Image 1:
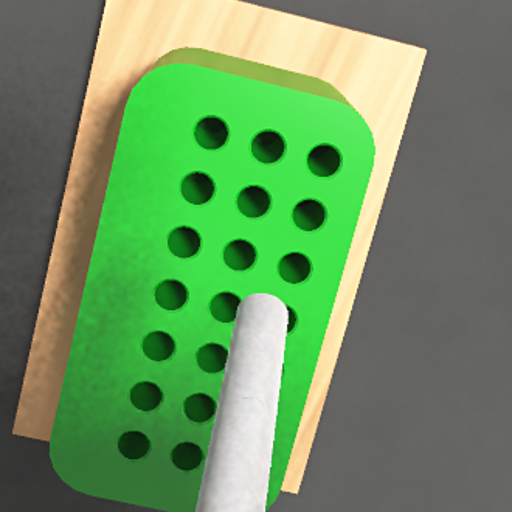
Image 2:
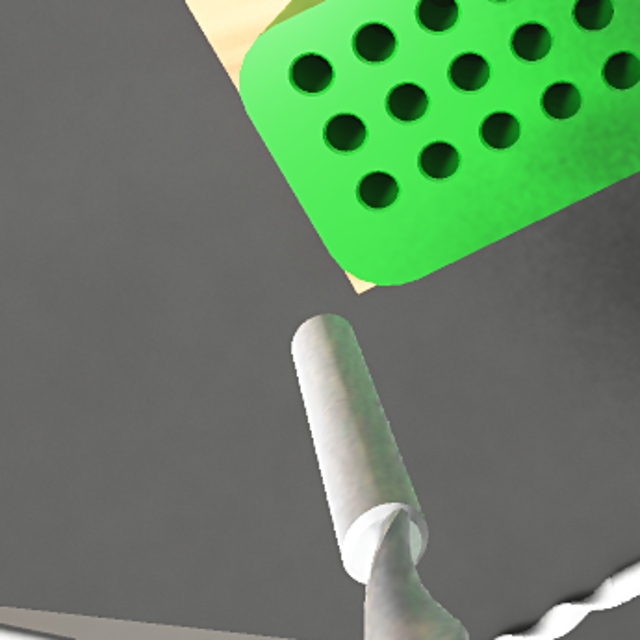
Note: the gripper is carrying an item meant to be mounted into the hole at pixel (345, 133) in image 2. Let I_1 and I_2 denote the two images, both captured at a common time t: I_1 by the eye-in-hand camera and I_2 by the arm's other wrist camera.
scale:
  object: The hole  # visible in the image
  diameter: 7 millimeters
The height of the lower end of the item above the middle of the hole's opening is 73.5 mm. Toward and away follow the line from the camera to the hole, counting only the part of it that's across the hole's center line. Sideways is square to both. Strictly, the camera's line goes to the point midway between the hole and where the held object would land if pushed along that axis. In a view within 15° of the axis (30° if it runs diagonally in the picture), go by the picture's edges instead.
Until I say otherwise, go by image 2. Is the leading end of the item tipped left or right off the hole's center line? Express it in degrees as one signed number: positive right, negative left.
-14

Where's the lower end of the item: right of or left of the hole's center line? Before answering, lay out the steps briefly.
Leading end at x=322, y=340, hole at x=345, y=133
Gap along the axis ≈ 73.5 mm
Pushed straight in, it lands at x=388, y=123
Its miss has a component of 36.9 px right
Scale that way ≈ 5.72 px/mm
Offset = 36.9 / 5.72 = 6.5 mm
Answer: right

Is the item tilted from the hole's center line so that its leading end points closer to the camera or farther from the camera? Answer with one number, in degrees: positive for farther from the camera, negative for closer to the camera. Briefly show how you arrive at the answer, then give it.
Leading end at x=322, y=340
30 mm back along its center line: x=371, y=496
If it were straight, that would be at x=264, y=534
The difference has a component of 52.9 px closer to the camera
At about 11.04 px/mm, that's 52.9 / 11.04 = 4.8 mm
Its tail end leans asin(4.8 / 30) = 9° that way, so its leading end points farther from the camera
Answer: +9

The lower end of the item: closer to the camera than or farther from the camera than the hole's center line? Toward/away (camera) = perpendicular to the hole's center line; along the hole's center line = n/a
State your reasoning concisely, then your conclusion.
Leading end at x=322, y=340, hole at x=345, y=133
Gap along the axis ≈ 73.5 mm
Pushed straight in, it lands at x=388, y=123
Its miss has a component of 22.6 px closer to the camera
Scale that way ≈ 5.4 px/mm
Offset = 22.6 / 5.4 = 4.2 mm
Answer: closer
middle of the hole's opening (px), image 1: x=267, y=147
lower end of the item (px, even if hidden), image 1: x=263, y=311
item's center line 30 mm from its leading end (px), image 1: x=232, y=496
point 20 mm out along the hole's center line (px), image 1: x=272, y=168
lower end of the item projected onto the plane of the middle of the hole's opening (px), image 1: x=250, y=179

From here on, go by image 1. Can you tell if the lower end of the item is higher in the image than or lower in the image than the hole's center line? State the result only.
lower
